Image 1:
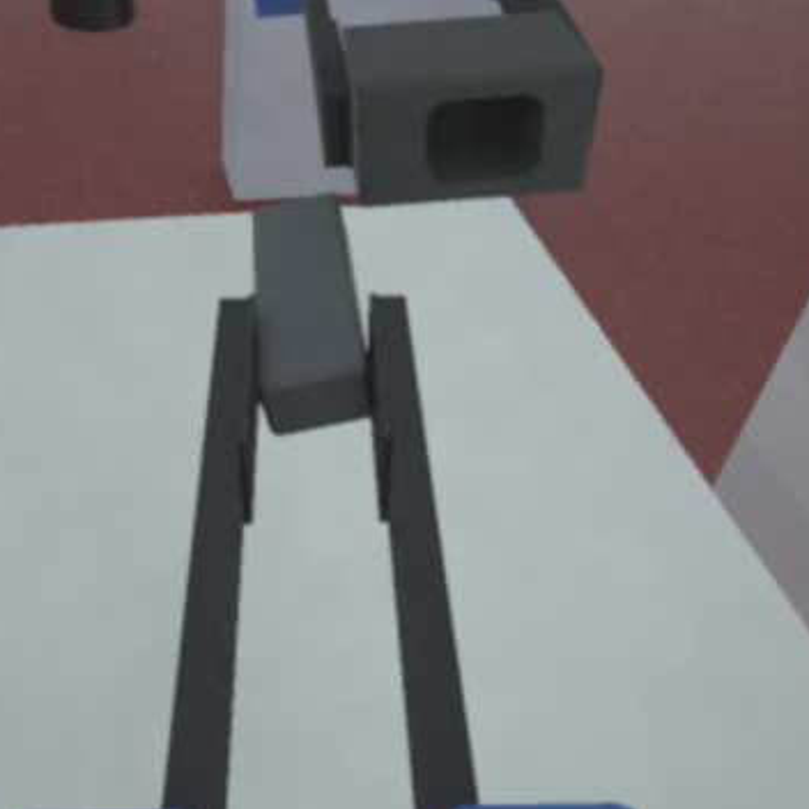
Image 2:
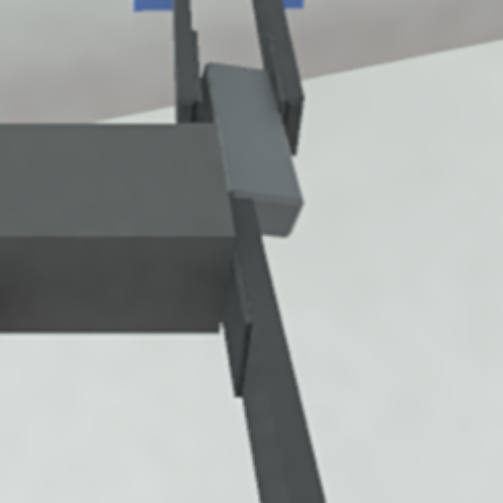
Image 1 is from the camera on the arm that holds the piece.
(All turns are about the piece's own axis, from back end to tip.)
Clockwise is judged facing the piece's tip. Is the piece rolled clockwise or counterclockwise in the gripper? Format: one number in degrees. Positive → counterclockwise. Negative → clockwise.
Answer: -12
